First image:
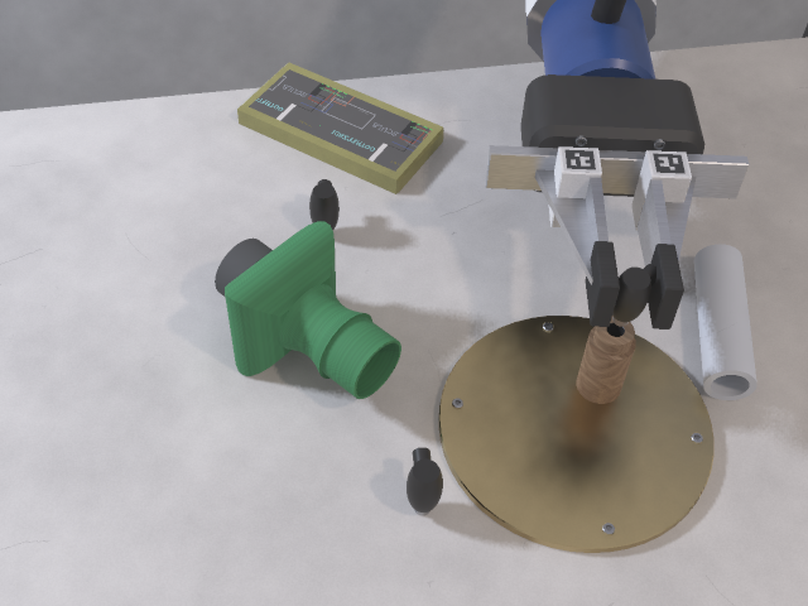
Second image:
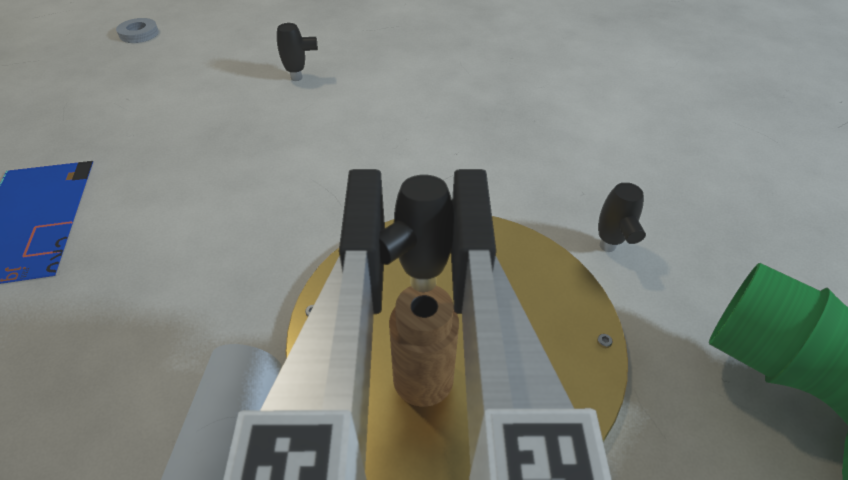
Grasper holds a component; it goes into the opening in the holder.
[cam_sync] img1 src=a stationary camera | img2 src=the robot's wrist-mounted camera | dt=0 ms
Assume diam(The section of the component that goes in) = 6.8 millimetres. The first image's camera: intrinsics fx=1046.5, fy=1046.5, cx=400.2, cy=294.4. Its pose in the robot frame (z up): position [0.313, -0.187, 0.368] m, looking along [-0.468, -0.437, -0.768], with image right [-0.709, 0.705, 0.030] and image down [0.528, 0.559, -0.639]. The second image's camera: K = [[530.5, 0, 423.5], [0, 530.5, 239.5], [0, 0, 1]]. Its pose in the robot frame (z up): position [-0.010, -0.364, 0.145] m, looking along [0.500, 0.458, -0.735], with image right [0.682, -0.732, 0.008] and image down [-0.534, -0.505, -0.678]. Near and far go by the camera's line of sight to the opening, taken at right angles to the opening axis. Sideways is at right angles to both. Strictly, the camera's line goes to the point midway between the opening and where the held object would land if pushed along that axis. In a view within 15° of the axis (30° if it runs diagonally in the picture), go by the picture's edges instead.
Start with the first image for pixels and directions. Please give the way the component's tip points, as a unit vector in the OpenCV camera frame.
[-0.03, 0.54, 0.84]

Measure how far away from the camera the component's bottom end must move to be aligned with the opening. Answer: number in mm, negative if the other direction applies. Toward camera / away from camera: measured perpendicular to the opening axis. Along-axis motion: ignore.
+1.1

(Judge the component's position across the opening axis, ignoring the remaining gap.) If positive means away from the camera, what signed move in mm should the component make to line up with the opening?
+1.1 mm

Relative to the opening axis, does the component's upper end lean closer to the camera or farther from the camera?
Closer

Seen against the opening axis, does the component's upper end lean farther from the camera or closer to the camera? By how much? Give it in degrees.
6.7 degrees closer

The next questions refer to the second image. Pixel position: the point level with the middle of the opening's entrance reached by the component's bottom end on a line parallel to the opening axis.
(423,302)

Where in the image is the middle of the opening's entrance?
(424,306)

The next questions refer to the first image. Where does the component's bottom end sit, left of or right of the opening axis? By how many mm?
0.7 mm right

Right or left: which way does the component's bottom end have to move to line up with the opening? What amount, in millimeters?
0.7 mm left

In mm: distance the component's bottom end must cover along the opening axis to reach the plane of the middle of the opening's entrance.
8.4 mm

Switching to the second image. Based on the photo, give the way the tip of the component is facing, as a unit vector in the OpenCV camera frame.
[-0.01, 0.76, 0.65]

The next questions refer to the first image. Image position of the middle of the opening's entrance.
(615,329)

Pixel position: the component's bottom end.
(620,319)

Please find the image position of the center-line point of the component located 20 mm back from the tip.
(630,293)

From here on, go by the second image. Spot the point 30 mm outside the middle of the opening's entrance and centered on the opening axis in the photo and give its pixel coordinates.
(425,230)

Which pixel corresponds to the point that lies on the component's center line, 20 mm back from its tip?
(423,224)

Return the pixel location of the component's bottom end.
(423,283)

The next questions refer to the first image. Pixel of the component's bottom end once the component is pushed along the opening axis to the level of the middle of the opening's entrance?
(616,332)

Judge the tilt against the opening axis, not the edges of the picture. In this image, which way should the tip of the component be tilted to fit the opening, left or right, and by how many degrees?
Right, 2.3 degrees

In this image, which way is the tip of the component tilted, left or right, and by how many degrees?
Left, 2.3 degrees

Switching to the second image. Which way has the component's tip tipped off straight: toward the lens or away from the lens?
Toward the lens, by 7.1°.

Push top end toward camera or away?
toward
